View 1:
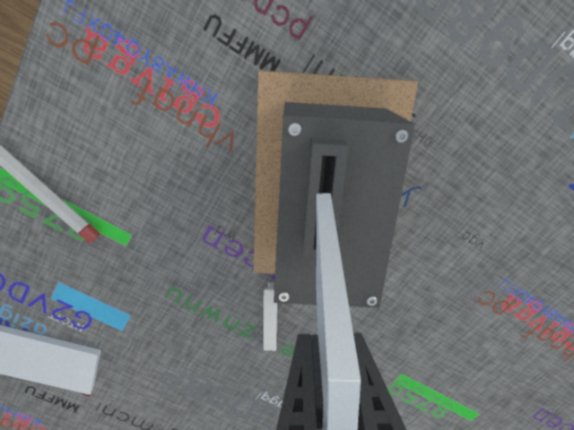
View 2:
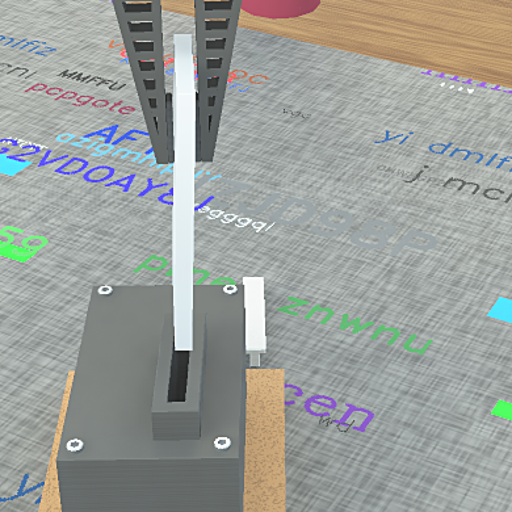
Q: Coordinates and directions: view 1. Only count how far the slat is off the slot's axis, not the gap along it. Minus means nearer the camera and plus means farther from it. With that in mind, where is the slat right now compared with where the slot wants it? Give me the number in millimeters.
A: +12 mm

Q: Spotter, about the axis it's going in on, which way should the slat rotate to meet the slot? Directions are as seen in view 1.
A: Clockwise

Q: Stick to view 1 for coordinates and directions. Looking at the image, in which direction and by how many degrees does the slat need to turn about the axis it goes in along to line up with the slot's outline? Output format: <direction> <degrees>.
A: clockwise 5

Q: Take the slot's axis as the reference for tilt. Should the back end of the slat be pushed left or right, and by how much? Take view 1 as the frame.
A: Right, 3°

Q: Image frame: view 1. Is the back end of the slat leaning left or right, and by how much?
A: Left, 3°

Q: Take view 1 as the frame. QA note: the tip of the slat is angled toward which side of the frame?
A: Right

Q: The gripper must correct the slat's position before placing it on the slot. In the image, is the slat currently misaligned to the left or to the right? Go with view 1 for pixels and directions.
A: To the left

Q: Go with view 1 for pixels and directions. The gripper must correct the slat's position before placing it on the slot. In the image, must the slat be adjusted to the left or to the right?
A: To the right

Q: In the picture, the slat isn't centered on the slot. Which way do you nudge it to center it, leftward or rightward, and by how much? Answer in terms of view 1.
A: Rightward, 4 mm
